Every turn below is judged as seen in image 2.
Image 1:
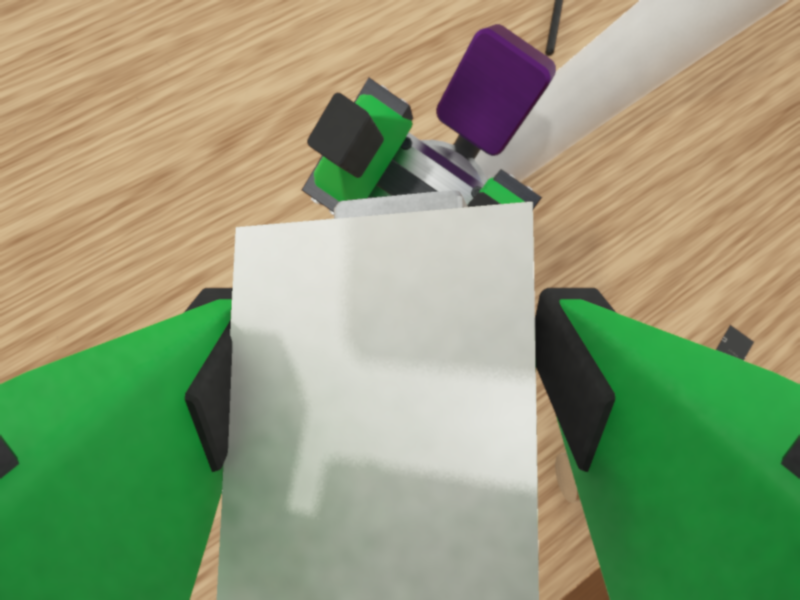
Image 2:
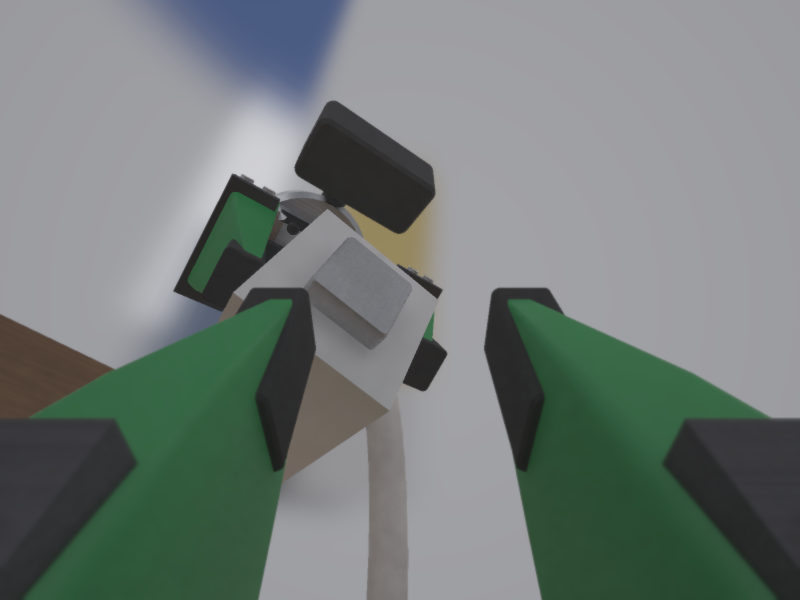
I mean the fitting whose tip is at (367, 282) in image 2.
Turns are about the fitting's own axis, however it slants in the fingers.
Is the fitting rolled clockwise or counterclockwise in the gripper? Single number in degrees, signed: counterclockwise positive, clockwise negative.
-18.0
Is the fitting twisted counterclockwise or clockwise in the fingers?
clockwise
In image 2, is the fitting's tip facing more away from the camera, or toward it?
toward
